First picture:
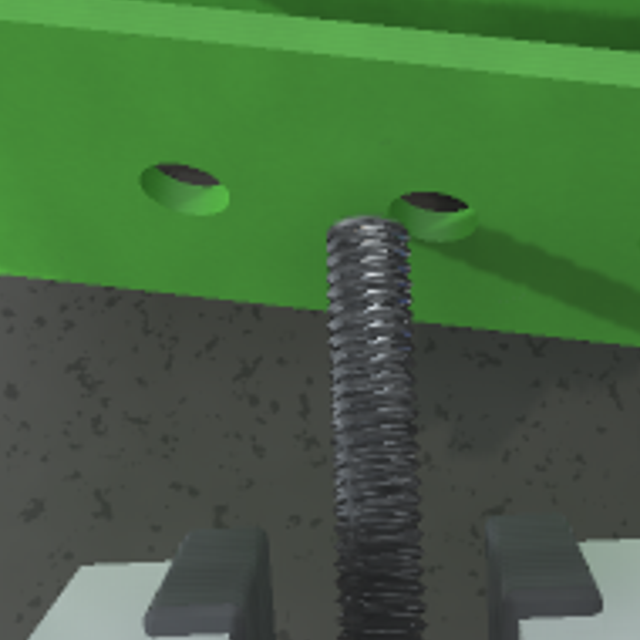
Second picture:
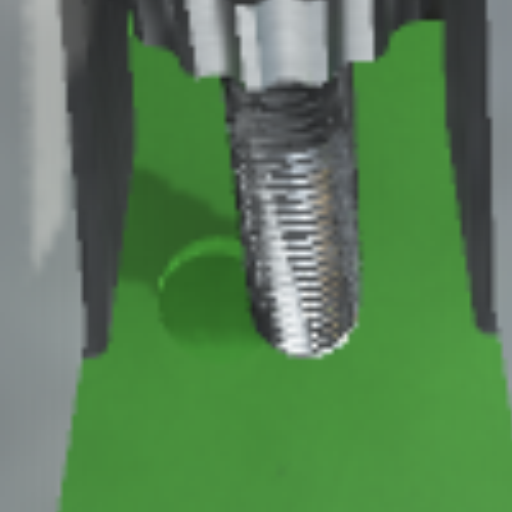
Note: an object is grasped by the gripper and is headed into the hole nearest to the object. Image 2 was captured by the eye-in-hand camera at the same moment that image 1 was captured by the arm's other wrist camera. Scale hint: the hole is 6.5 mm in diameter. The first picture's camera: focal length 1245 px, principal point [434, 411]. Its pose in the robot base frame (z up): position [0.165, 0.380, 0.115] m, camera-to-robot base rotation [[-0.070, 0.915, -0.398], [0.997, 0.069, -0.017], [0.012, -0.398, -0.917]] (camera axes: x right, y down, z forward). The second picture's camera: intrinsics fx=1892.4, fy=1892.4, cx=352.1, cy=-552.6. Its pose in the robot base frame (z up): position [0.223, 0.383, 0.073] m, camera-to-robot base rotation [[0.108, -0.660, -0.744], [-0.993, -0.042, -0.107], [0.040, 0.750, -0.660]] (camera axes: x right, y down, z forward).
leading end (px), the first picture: [367, 230]
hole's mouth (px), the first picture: [433, 217]
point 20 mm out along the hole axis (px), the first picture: [395, 479]
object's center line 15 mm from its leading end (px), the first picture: [375, 436]
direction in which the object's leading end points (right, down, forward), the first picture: [-0.05, -0.95, 0.29]
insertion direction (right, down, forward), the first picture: [0.12, -0.91, 0.40]
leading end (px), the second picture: [305, 304]
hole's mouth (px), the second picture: [219, 298]
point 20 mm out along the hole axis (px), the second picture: [265, 156]
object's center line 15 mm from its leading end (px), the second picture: [294, 167]
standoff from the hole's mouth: 2.3 mm
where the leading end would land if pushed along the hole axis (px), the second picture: [299, 318]
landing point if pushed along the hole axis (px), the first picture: [371, 203]
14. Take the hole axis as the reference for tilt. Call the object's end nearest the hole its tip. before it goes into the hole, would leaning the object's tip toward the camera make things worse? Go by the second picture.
yes
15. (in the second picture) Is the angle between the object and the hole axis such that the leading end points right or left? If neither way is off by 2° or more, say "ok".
right
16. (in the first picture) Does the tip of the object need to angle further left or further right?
Further right
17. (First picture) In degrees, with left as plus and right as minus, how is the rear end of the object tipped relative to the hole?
-10°
